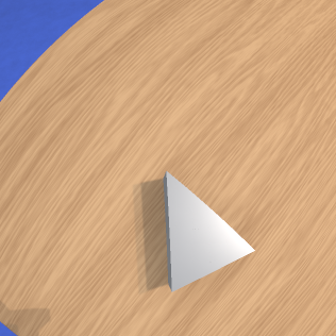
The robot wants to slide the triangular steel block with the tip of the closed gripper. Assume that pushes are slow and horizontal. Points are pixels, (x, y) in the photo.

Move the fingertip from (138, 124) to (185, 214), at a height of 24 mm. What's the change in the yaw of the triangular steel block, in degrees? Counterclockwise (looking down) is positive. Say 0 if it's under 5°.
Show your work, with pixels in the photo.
In the photo, it goes mostly down.
The center of mass is at (195, 237).
The push's line passes through the center of mass.
Pushing down, through the center of mass, slides it with almost no turn.
Answer: 0
